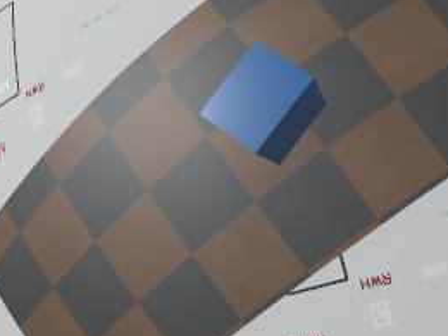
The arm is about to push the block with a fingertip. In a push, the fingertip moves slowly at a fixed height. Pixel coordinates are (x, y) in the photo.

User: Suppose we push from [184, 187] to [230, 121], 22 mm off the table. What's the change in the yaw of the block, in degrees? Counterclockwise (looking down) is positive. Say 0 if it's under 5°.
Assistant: -13
